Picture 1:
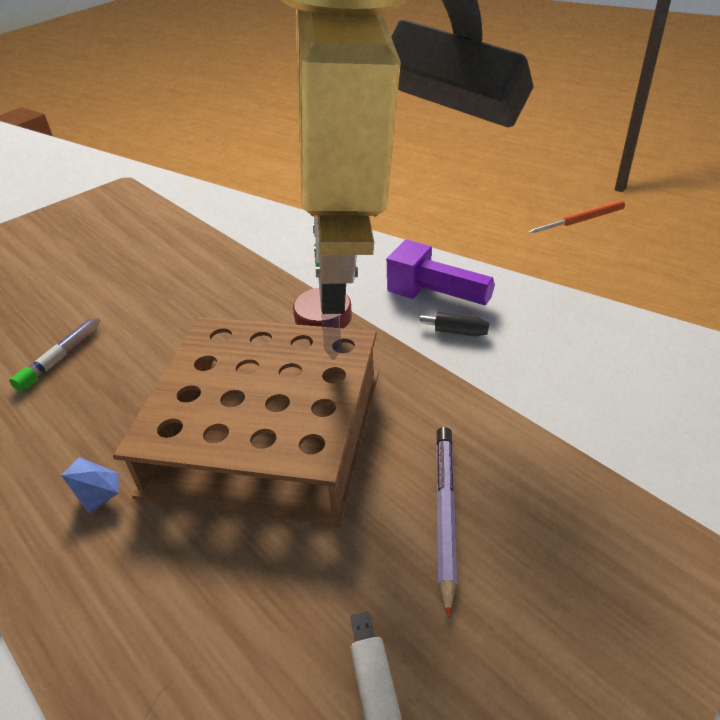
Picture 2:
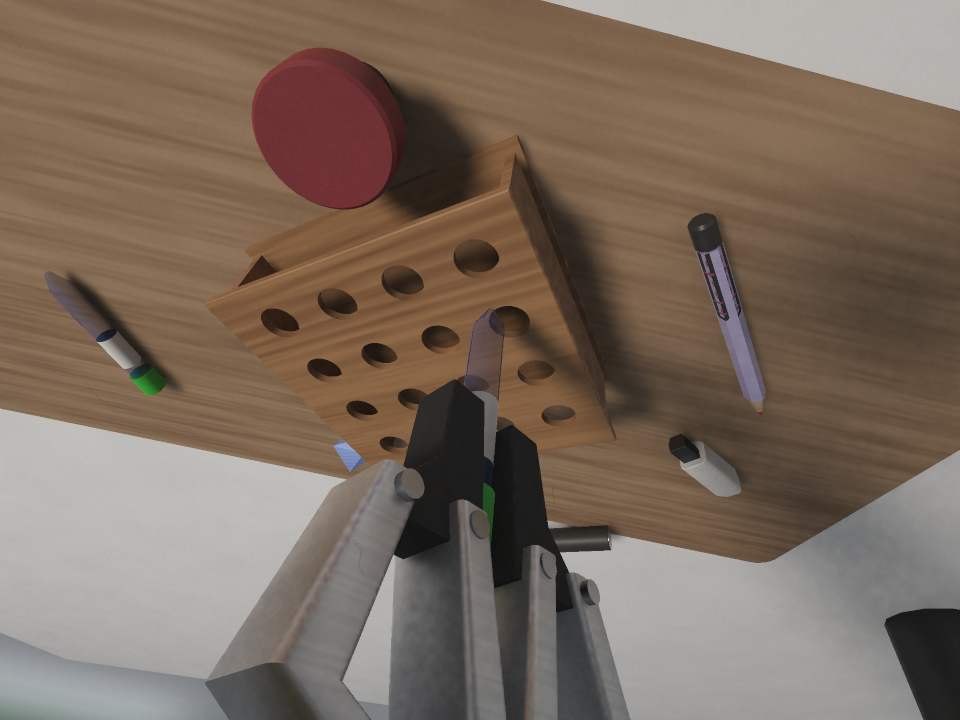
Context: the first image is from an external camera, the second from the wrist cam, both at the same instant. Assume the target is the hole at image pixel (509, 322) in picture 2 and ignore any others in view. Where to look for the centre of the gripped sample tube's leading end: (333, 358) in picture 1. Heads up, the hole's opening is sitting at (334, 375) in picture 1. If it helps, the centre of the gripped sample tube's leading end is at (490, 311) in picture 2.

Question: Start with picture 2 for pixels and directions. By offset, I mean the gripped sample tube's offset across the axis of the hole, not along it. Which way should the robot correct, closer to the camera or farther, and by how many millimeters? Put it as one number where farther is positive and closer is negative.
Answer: +6 mm
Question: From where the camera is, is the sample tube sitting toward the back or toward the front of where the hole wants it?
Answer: front
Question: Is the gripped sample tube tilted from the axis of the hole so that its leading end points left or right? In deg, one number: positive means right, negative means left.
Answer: -1
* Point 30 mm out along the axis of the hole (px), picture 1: (329, 329)
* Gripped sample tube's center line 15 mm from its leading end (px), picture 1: (331, 336)
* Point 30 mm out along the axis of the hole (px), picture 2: (500, 399)
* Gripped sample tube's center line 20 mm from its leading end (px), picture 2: (484, 361)
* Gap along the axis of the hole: 0.004 m
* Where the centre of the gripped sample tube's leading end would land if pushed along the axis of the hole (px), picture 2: (492, 302)
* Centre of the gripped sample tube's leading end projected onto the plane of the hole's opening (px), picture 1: (334, 363)
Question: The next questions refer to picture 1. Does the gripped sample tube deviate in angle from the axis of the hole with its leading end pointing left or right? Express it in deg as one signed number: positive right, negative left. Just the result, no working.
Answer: -1
